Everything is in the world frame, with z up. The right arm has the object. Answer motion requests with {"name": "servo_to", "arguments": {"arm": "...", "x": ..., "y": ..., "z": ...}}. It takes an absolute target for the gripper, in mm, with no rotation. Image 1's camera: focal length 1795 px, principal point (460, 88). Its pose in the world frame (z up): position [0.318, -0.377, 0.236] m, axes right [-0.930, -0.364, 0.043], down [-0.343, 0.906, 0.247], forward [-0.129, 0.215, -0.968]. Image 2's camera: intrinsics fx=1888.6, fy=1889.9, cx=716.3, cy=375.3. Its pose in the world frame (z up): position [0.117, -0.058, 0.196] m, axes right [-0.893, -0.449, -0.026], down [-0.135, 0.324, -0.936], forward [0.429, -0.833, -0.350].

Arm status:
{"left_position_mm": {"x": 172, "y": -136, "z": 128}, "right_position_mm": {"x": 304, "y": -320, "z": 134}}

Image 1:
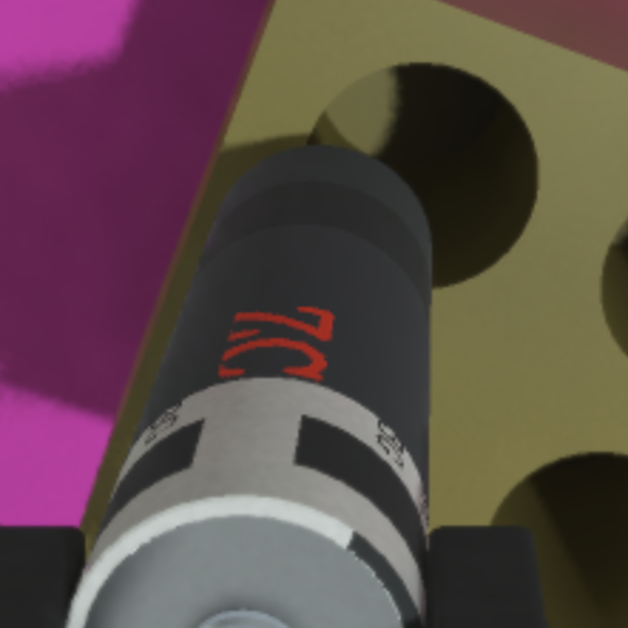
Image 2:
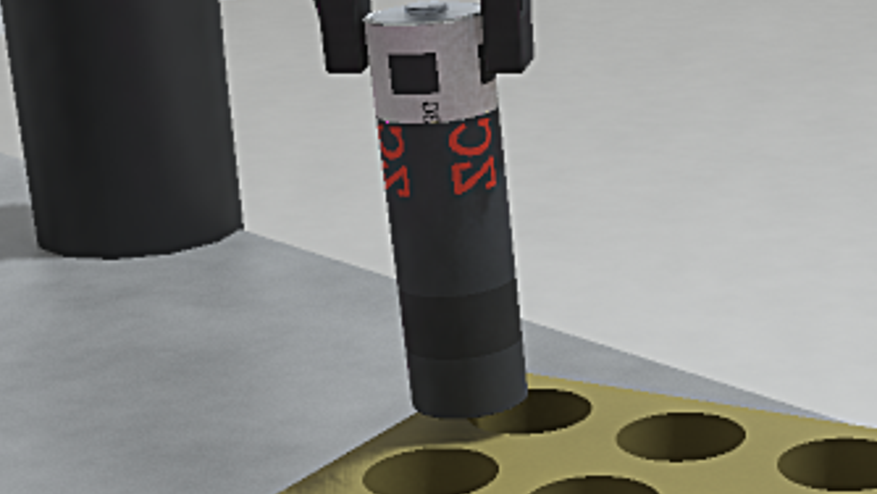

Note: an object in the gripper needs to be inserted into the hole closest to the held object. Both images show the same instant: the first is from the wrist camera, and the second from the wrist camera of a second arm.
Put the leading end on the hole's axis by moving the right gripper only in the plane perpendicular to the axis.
{"name": "servo_to", "arguments": {"arm": "right", "x": 297, "y": -329, "z": 134}}
